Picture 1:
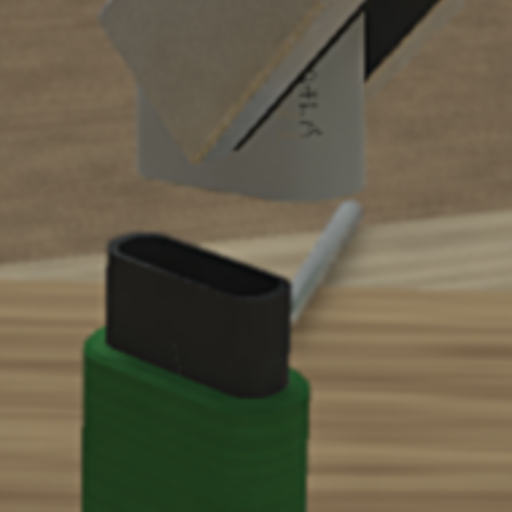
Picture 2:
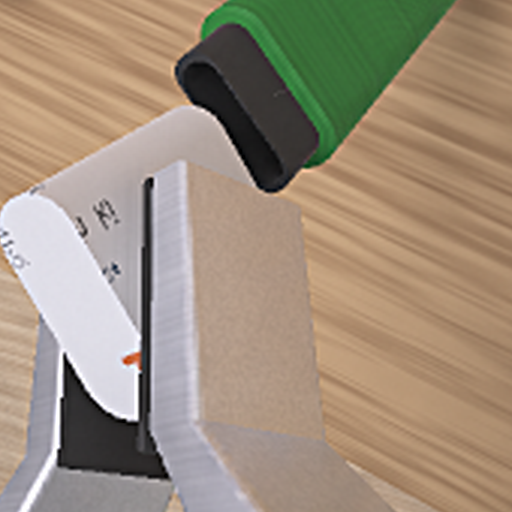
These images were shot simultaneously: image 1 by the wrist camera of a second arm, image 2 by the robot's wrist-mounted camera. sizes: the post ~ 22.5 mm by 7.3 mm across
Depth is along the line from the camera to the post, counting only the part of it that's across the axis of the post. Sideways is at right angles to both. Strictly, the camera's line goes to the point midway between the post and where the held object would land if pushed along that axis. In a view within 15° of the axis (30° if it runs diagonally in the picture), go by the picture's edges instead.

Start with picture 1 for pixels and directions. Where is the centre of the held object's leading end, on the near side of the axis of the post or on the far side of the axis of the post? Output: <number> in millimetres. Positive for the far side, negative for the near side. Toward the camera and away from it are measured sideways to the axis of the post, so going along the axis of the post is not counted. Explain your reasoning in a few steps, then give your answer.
Picture 1: leading end at (249, 181), post at (197, 265)
Picture 2: leading end at (224, 199), post at (232, 124)
Let g be the gap along the axis, d the offset away from picture 1's camera, and s the offset to the right in picture 1
s ≈ 4.8 mm
In picture 1 it looks 8.1 mm out along the axis: 0.92 g + 0.4 d = 8.1
In picture 2 it looks 7.3 mm out along the axis: 0.64 g - 0.66 d - 0.39 s = 7.3
Solving: g = 10.4 mm, d = -3.8 mm
So: -3.8
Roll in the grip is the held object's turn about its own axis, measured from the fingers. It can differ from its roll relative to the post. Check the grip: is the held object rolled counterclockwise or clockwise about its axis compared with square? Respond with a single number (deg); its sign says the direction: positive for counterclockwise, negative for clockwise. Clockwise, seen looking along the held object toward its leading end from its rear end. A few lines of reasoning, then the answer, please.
Across its leading end, its midline runs from (155, 165) to (348, 197)
Square in the fingers, that would run from (156, 165) to (348, 198)
So it's rolled about 0°
So: 0
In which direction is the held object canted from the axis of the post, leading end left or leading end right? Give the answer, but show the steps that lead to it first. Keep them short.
Leading end at (249, 181)
10 mm back along its center line: (247, 81)
If it were straight, that would be at (252, 85)
The difference has a component of 4.1 px left
At about 10.28 px/mm, that's 4.1 / 10.28 = 0.4 mm
Its rear end leans asin(0.4 / 10) = 2° that way, so its leading end points right
So: Right
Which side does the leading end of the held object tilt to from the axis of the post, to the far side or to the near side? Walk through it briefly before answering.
Leading end at (249, 181)
10 mm back along its center line: (247, 81)
If it were straight, that would be at (252, 85)
The difference has a component of 5.2 px to the far side
At about 3.33 px/mm, that's 5.2 / 3.33 = 1.6 mm
Its rear end leans asin(1.6 / 10) = 9° that way, so its leading end points to the near side
So: Near side
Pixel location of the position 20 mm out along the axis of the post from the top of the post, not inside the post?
(202, 76)
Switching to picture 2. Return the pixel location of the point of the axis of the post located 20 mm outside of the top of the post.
(155, 200)
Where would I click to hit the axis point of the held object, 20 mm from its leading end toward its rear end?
(138, 265)
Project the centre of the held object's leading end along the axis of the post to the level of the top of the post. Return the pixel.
(260, 159)
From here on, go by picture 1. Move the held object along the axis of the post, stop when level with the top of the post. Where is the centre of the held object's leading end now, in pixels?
(246, 280)
